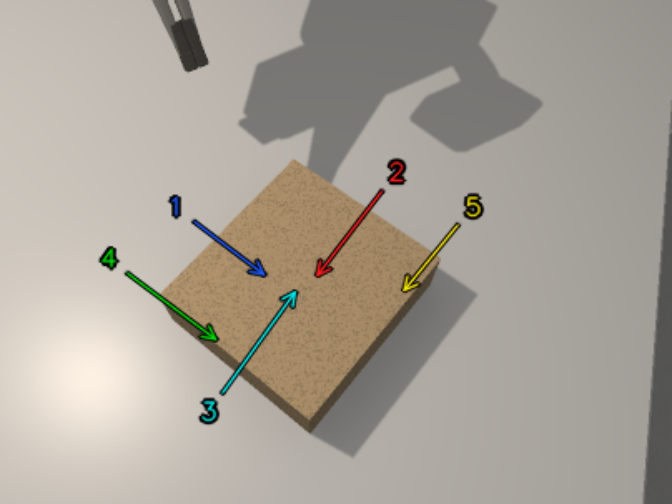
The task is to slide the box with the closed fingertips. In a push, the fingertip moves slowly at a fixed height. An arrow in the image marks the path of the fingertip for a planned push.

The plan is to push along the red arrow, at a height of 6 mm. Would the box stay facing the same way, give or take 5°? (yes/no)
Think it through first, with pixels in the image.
The push goes from (381, 191) to (317, 275).
In the image, it goes mostly down.
The center of mass is at (301, 290). Projected to the push's height, it's at (302, 298).
The push's line passes through the center of mass.
Pushing down, through the center of mass, slides it with almost no turn.
Answer: yes
